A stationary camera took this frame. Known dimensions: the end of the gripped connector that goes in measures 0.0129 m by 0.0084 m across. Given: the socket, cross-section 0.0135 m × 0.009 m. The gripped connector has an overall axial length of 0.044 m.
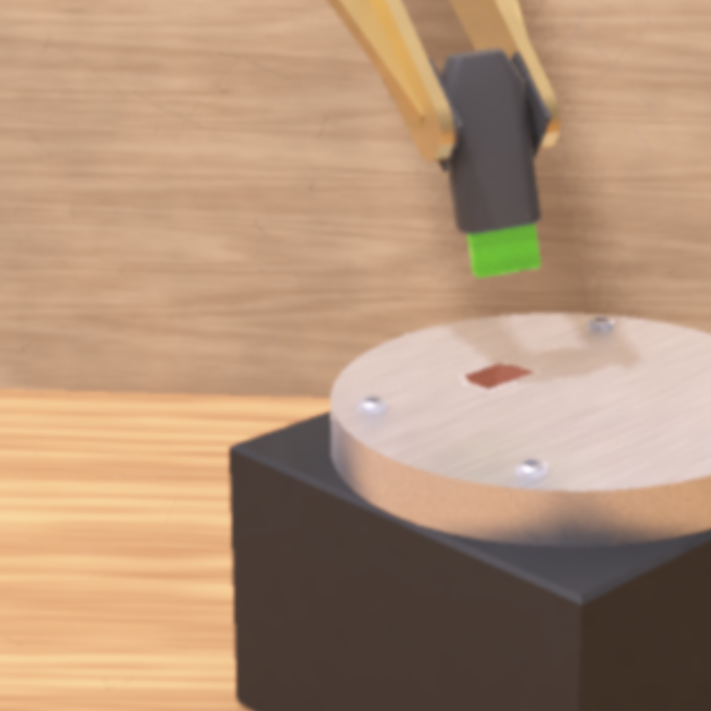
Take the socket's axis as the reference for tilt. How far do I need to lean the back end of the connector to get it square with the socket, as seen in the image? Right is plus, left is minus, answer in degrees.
8°
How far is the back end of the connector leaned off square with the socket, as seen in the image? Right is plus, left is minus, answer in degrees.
-8°
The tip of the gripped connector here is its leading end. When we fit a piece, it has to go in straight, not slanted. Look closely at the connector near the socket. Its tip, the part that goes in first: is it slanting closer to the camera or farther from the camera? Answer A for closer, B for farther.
A
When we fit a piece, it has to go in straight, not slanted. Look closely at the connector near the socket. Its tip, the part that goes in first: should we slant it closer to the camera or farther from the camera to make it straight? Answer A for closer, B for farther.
B
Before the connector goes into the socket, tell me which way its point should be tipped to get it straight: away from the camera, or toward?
Away
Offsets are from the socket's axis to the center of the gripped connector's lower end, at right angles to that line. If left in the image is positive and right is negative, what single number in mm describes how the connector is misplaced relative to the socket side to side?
-1.5 mm
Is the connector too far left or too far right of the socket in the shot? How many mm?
Right, 1.5 mm
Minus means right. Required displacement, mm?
1.5 mm
